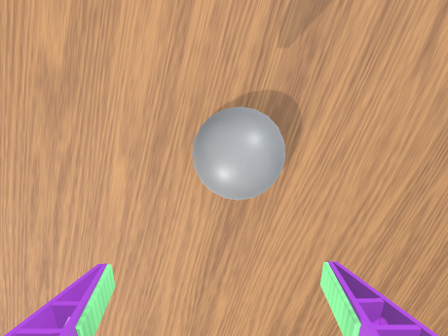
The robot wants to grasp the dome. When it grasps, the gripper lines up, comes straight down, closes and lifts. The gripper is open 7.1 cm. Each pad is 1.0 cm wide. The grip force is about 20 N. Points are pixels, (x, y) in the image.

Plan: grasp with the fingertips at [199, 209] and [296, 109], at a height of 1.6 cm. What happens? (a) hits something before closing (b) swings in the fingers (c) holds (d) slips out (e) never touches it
d
